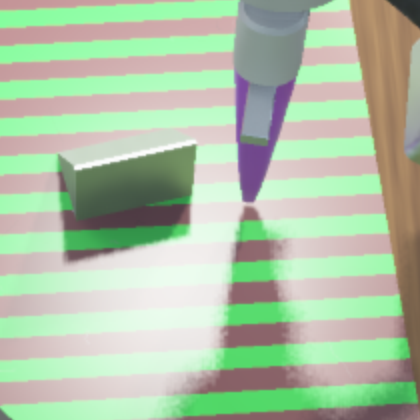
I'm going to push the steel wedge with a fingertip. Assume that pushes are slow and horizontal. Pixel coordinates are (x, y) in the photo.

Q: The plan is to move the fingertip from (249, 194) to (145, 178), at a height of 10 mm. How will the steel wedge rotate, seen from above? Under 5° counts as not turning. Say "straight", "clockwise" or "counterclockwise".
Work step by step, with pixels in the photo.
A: In the photo, it goes mostly left.
The center of mass is at (128, 167). Projected to the push's height, it's at (127, 173).
The push's line passes through the center of mass.
Pushing left, through the center of mass, slides it with almost no turn.
Answer: straight
